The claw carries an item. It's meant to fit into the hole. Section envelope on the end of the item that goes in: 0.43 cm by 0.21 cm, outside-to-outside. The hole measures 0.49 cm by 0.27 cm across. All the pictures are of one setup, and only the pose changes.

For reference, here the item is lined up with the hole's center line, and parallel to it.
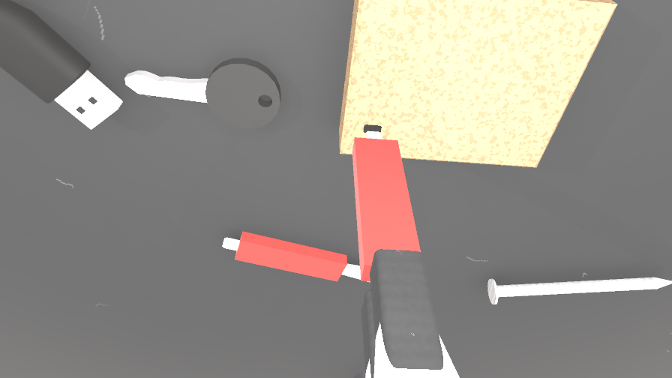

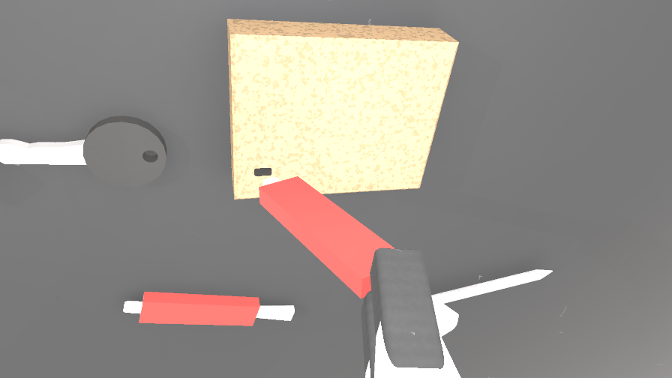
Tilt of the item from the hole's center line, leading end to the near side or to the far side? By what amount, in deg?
Far side, 5°

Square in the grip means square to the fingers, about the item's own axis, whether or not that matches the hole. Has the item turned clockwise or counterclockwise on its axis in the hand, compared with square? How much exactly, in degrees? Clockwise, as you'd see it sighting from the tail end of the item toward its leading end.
Clockwise, 4°

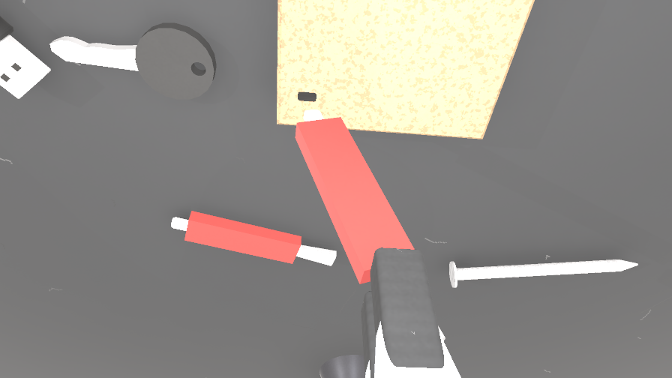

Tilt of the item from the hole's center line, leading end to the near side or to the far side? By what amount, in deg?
Near side, 8°

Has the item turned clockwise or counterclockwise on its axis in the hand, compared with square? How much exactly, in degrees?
0°

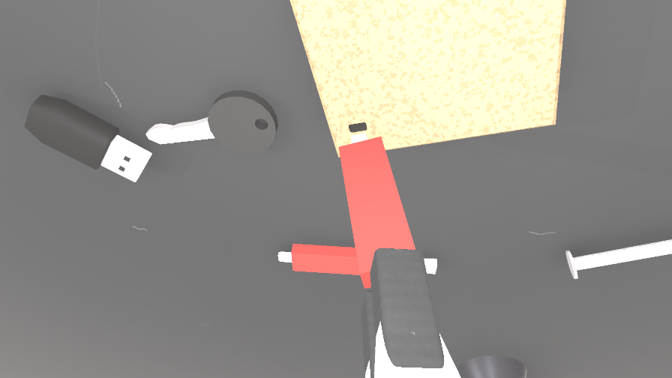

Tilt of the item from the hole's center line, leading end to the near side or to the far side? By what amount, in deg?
Far side, 2°

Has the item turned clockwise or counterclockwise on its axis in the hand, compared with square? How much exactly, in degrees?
Counterclockwise, 19°
